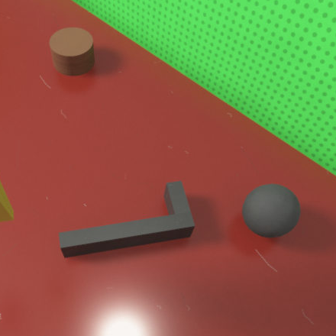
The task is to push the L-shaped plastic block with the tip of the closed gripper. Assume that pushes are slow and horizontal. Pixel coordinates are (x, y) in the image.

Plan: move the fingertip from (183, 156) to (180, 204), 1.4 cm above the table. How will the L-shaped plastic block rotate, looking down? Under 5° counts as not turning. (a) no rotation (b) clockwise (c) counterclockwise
b

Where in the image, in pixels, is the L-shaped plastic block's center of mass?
(138, 227)

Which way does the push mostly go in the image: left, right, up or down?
down
